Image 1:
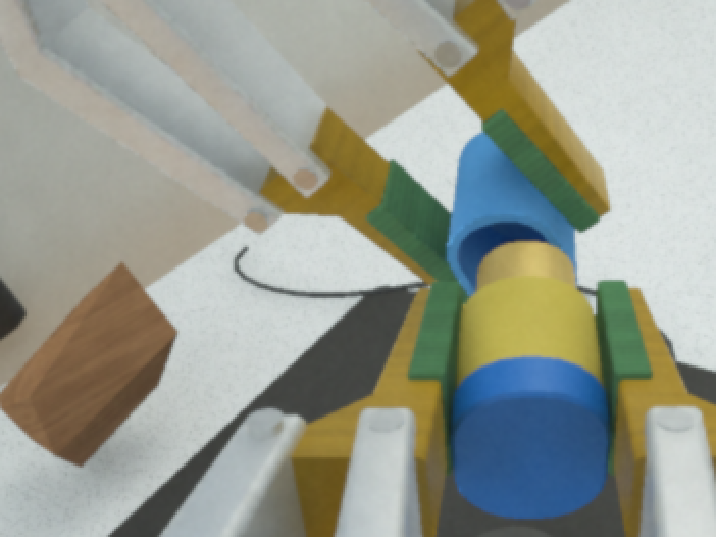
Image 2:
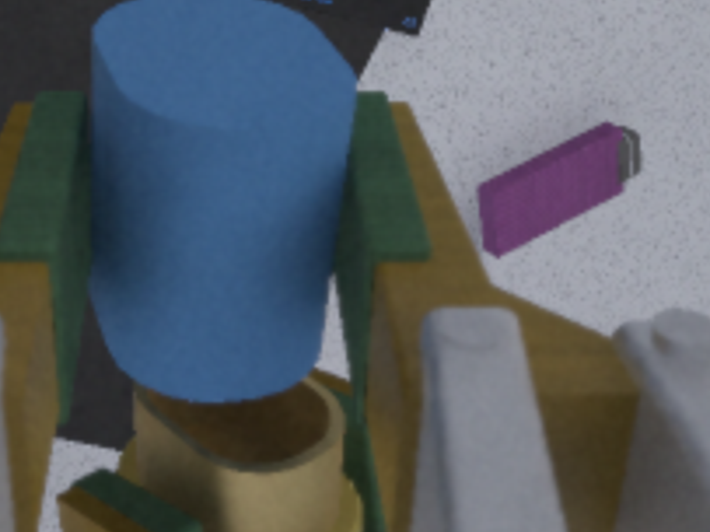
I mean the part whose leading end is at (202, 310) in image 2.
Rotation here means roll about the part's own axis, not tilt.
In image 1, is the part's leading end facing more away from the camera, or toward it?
Toward
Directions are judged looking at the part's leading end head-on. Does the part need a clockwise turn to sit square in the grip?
No
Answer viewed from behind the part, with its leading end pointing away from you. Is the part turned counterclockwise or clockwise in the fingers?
Counterclockwise
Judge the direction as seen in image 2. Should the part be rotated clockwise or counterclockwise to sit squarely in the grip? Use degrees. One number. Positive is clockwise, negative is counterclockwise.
+16
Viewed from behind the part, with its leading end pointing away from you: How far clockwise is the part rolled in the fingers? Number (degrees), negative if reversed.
-16
